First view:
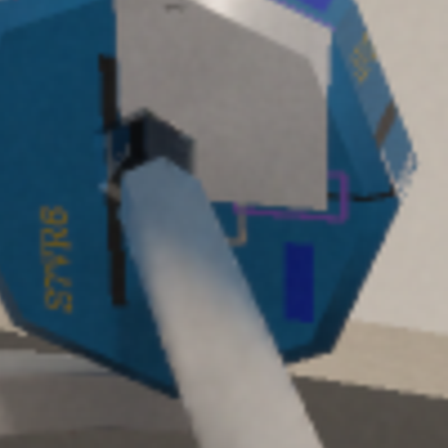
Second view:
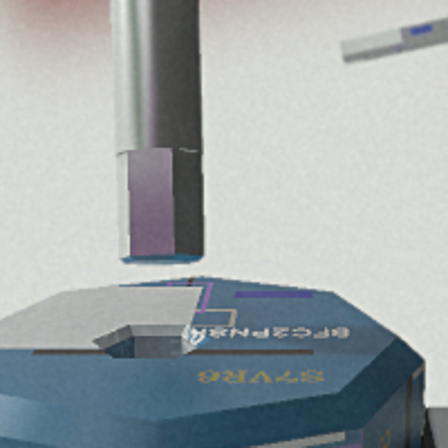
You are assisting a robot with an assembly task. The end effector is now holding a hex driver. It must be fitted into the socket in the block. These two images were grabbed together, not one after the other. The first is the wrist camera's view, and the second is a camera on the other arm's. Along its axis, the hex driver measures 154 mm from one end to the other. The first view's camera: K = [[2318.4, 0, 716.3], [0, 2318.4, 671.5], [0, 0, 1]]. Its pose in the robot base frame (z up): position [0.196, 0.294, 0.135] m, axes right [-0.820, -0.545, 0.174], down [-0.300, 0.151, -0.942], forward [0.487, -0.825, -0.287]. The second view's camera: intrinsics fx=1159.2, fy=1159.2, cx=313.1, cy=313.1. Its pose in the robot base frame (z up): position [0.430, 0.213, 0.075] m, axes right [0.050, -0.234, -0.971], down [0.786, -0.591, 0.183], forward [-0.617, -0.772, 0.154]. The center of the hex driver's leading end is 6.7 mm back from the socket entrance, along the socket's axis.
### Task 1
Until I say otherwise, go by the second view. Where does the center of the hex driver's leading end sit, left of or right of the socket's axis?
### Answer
right

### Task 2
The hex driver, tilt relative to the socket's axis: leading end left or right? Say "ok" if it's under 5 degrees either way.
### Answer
ok

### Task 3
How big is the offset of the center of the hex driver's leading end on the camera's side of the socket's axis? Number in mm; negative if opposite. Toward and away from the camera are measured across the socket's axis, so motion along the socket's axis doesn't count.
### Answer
-2.6

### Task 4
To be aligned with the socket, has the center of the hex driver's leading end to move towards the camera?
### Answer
yes

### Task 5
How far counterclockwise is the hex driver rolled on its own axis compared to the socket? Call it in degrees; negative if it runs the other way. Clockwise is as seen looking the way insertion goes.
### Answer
-7

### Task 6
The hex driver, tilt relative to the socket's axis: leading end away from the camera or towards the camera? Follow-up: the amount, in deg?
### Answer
towards, 19 degrees

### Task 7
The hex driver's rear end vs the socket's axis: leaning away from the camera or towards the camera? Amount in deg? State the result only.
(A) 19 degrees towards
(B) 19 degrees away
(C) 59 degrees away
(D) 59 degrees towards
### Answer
B
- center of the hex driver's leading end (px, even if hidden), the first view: (159, 197)
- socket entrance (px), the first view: (145, 163)
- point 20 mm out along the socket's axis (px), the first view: (94, 232)
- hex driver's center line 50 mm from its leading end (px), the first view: (238, 393)
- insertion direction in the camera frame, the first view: [0.02, -0.50, 0.87]
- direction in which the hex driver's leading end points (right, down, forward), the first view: [-0.32, -0.47, 0.82]
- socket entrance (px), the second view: (151, 340)
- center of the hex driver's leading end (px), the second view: (162, 262)
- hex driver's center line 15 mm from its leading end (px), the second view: (158, 102)
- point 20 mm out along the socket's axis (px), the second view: (141, 123)
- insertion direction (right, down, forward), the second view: [0.00, 0.95, 0.31]
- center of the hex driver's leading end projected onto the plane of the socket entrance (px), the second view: (164, 331)
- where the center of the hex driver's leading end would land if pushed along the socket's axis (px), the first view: (174, 175)

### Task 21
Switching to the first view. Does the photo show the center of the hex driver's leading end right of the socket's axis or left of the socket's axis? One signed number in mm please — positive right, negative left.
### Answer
2.7

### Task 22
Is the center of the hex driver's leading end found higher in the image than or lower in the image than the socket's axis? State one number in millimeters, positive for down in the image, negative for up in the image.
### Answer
1.1

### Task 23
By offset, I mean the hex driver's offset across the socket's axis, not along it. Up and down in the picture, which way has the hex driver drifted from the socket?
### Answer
Down
